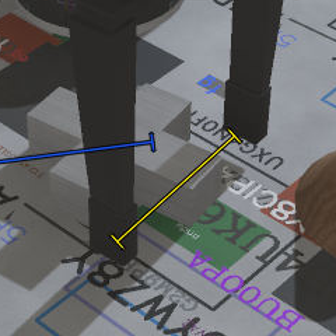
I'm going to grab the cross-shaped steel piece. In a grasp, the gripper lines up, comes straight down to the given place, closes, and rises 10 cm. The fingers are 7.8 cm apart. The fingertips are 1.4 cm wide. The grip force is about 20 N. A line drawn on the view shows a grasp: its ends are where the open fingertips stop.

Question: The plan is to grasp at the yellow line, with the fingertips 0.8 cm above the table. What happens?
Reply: It's held firmly, and lifts cleanly.
